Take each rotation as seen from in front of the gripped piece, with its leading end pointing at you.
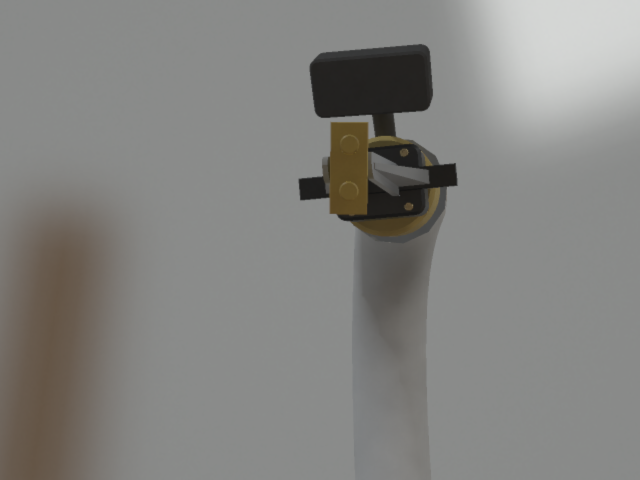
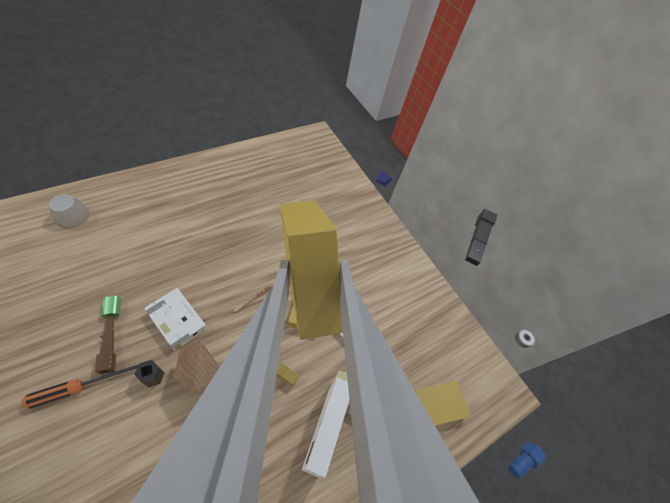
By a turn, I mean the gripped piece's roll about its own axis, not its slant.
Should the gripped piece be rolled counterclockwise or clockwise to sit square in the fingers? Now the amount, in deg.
counterclockwise, 6°
